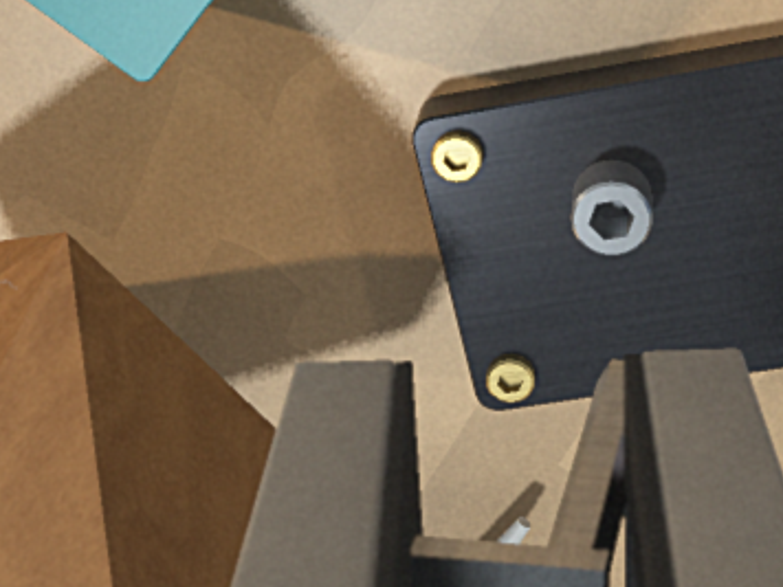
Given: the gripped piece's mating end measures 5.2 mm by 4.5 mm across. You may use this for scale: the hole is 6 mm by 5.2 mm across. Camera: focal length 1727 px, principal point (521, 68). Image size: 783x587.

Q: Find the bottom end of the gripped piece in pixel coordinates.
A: (626, 381)
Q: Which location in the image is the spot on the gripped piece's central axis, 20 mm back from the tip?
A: (596, 491)
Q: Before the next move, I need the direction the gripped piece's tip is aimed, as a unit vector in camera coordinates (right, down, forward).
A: [0.18, -0.27, 0.95]
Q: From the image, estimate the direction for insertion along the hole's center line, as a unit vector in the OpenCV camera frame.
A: [0.06, -0.35, 0.94]
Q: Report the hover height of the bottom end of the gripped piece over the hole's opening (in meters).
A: 0.057
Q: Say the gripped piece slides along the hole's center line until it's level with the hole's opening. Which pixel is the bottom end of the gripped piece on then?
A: (627, 139)
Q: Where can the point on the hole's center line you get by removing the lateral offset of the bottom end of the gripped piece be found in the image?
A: (604, 483)
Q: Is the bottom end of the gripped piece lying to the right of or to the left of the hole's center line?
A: Right
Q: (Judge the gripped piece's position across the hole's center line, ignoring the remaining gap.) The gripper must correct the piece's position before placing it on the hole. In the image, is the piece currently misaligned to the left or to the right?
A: To the right
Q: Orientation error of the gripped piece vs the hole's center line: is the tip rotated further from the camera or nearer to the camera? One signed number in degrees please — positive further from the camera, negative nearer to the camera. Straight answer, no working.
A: 5
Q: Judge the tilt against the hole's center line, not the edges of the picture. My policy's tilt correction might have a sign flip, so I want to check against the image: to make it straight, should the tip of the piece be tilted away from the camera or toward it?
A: The tip should be tilted toward the camera.
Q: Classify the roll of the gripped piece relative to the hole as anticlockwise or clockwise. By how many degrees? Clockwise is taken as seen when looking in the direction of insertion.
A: 10 degrees clockwise
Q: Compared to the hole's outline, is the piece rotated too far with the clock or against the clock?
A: with
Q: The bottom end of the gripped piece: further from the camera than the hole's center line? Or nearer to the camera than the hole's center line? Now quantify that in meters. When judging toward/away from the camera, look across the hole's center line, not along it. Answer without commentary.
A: 0.011 m nearer
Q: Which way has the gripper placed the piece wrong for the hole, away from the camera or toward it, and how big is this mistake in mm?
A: Toward the camera, 11 mm.
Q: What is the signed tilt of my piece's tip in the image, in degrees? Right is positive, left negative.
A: 7°
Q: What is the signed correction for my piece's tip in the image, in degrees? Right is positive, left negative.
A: -7°
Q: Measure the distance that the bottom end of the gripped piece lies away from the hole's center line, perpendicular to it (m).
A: 0.011
